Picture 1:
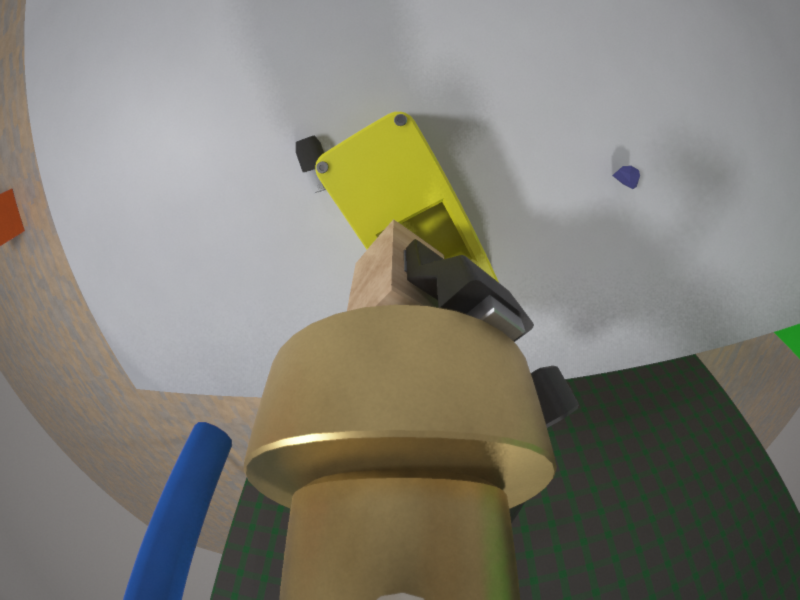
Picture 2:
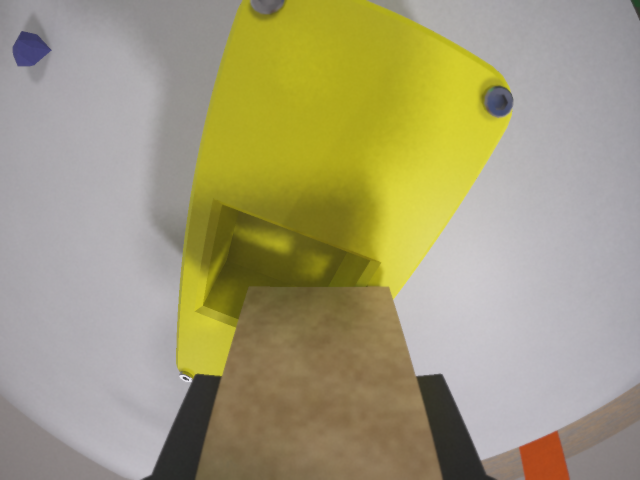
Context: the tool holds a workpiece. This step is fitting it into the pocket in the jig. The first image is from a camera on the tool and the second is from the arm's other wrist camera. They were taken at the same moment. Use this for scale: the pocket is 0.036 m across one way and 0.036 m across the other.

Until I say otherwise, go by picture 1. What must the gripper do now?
Tilt the workpiece's tail end 9 degrees nearer to the camera, pivoting on its tip. Twist it 21 degrees clockwise, as seen from its tail end. Shift the workpiece 15 mm to the right and 3 mm nearer to the camera. Then guide it straight in.
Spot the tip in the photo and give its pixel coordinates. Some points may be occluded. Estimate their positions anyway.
[399, 257]
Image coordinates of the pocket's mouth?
[427, 248]
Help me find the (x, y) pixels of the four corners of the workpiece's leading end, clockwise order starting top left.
[393, 221], [440, 254], [403, 290], [358, 261]
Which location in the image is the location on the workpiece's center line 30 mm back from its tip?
[398, 294]
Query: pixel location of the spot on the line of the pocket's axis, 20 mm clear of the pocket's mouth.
[430, 264]
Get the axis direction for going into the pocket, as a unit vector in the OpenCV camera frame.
[0.02, -0.52, 0.85]
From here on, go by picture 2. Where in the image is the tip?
[318, 335]
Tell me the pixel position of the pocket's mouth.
[273, 291]
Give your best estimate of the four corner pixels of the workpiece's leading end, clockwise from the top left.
[254, 287], [383, 287], [370, 370], [267, 370]
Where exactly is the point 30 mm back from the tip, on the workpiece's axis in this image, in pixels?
[318, 440]
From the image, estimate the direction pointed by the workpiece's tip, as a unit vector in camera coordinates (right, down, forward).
[0.00, -0.47, 0.88]
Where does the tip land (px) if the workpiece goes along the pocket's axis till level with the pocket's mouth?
[320, 320]
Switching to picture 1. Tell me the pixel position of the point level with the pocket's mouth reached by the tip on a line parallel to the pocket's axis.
[399, 253]
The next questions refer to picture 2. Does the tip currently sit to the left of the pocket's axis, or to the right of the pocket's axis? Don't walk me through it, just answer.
right
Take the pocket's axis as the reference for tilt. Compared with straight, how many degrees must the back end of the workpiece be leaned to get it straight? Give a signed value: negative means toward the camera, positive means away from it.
+8°
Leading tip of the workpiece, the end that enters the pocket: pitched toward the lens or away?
Away
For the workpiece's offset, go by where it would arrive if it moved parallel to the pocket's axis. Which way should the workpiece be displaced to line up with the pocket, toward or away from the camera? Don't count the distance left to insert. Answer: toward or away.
toward
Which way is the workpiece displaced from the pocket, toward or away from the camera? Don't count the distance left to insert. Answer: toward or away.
away
